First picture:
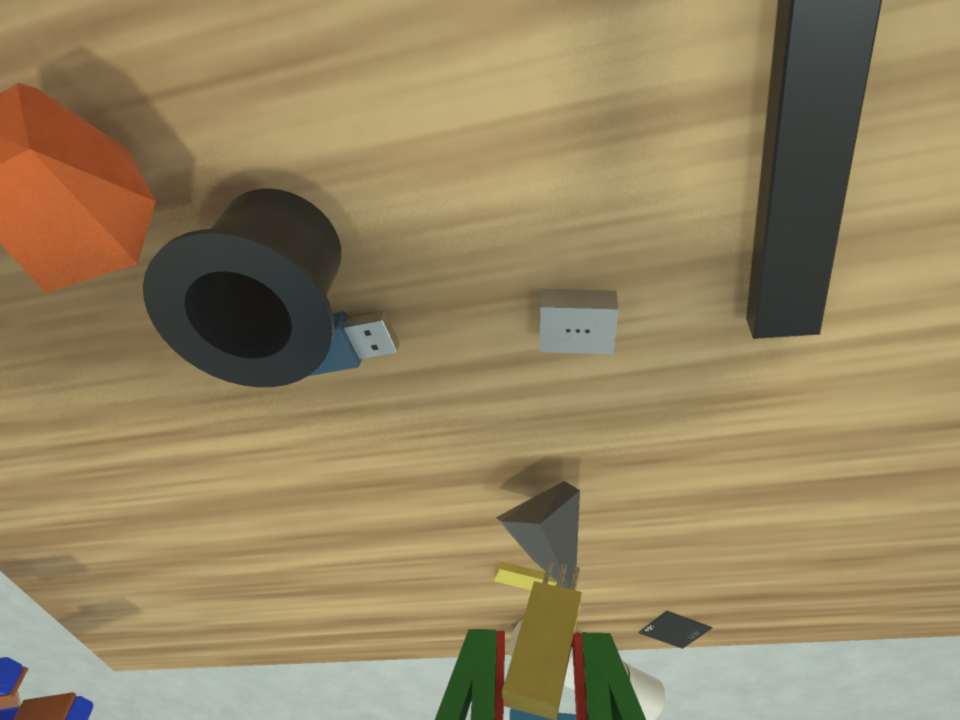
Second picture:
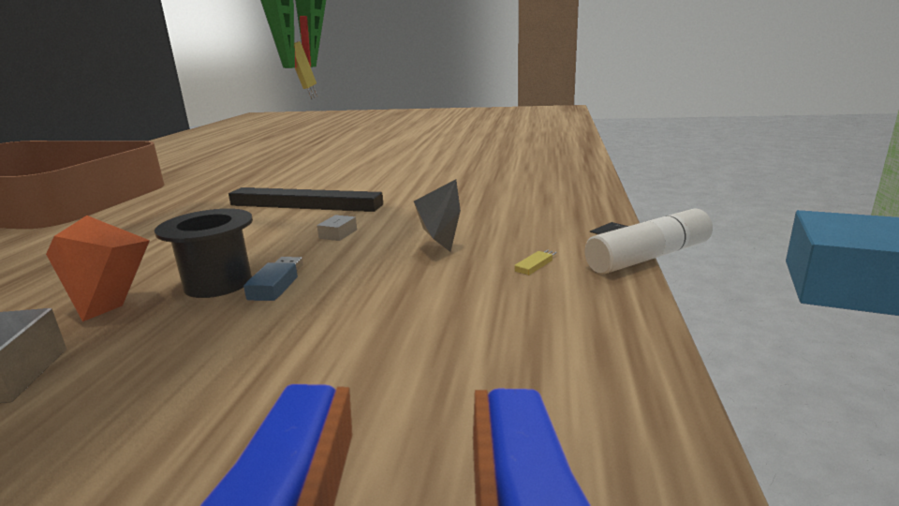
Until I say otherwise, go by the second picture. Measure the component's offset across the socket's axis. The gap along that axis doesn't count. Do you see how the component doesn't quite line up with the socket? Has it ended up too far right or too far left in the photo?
It's ended up too far left.
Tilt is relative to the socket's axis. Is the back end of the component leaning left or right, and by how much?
Left, 15°
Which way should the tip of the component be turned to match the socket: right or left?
Left
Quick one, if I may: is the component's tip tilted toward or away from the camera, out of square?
Away
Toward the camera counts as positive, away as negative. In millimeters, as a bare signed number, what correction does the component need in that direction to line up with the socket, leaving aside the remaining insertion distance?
-2.5
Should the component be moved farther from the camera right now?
Yes
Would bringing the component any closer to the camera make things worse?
Yes
